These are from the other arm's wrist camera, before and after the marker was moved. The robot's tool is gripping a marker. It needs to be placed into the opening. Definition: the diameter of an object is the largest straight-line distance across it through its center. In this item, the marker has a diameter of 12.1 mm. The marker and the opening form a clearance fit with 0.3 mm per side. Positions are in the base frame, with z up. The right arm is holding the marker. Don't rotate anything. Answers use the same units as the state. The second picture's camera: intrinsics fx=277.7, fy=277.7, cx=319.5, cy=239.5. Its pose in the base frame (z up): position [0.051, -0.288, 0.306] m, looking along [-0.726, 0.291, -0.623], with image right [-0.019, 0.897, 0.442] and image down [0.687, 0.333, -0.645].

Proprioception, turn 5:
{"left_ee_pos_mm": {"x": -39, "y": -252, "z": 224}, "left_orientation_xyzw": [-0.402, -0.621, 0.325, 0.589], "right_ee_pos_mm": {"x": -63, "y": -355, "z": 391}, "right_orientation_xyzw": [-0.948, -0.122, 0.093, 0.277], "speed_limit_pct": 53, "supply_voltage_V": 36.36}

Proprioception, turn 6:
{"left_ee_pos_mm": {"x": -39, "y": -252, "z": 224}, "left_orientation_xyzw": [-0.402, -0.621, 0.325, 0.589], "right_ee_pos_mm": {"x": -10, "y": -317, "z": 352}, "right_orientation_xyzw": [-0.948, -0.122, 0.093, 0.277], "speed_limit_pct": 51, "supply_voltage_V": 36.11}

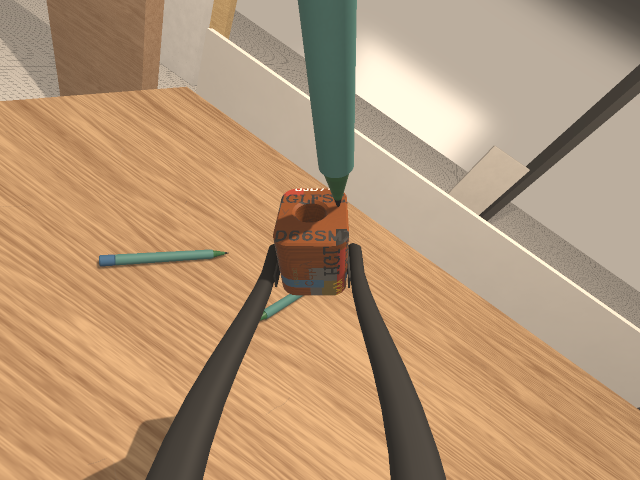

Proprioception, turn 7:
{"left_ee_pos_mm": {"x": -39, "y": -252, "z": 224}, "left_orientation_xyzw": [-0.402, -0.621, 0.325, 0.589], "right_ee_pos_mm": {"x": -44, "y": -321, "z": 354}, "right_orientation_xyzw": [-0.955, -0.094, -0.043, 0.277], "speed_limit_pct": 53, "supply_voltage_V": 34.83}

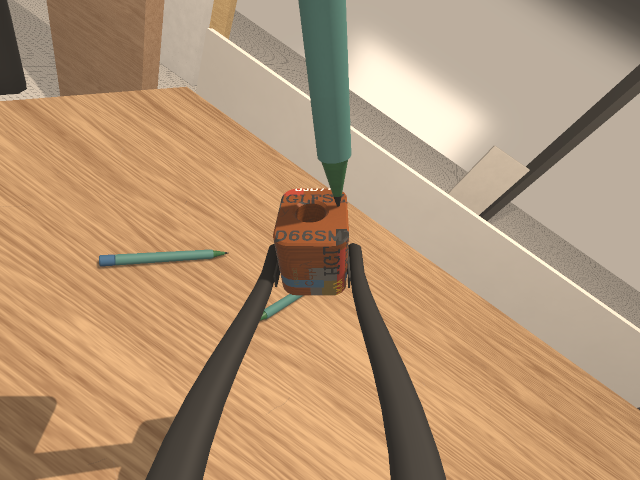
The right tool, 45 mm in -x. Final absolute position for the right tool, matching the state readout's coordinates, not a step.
{"x": -89, "y": -321, "z": 354}
